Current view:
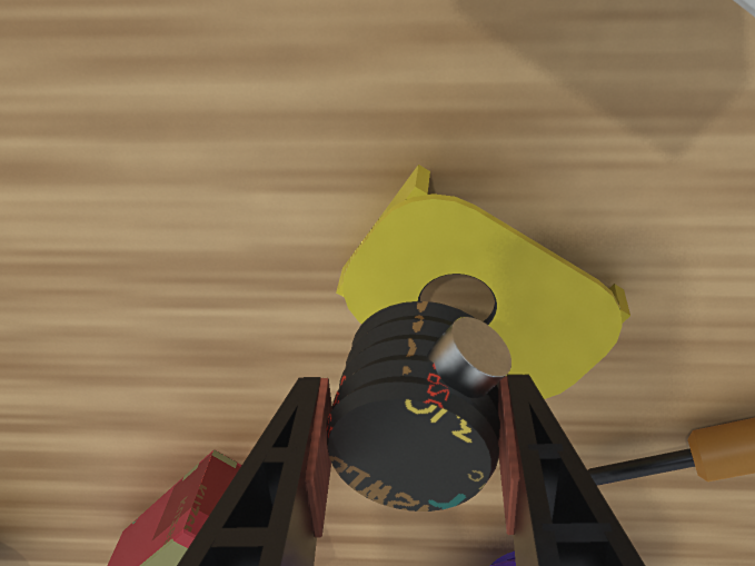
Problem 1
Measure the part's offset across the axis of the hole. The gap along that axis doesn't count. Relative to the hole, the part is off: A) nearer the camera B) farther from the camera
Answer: A

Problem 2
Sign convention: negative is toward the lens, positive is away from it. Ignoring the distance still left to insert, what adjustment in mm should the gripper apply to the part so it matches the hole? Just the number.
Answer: 3

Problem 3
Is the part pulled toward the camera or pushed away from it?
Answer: pulled

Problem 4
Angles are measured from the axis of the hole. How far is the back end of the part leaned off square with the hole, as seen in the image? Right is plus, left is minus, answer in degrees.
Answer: -4°

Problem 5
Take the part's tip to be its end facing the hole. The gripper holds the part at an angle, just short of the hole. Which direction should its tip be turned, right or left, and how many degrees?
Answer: Left, 4 degrees

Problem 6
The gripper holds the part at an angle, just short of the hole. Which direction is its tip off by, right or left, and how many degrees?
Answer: Right, 4 degrees

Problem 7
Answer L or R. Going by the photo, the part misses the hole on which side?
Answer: L

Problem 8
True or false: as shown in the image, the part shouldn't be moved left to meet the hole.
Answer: True

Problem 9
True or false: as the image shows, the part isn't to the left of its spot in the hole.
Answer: False
